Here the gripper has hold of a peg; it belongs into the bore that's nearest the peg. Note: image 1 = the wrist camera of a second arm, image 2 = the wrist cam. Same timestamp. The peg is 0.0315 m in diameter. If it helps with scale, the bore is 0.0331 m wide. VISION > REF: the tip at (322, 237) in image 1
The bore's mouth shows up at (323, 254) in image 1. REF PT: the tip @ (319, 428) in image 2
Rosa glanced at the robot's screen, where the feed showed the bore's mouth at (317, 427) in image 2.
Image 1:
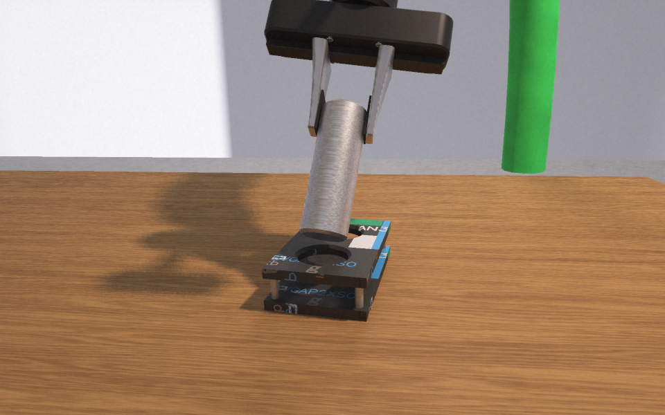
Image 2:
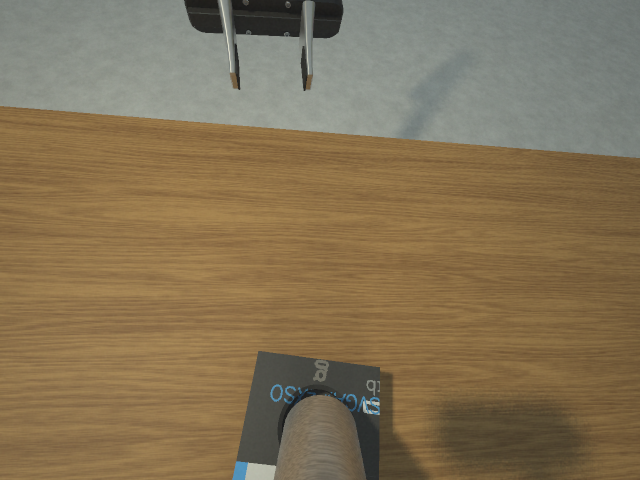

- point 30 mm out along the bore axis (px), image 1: (322, 210)
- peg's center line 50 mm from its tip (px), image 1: (335, 164)
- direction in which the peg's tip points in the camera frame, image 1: [-0.16, 0.96, -0.22]
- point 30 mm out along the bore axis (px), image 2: (326, 430)
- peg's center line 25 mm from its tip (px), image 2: (319, 471)
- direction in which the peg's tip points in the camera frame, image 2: [0.00, 0.00, 1.00]
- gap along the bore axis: 1.18 cm
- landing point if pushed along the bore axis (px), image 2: (316, 427)
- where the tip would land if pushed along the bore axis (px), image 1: (323, 254)
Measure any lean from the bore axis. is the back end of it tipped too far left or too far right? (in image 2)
left
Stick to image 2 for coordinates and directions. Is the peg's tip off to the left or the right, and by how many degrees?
The right, 6°
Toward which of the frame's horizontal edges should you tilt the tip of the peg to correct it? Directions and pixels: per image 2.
Toward the bottom edge
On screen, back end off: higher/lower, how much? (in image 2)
Lower, 30°
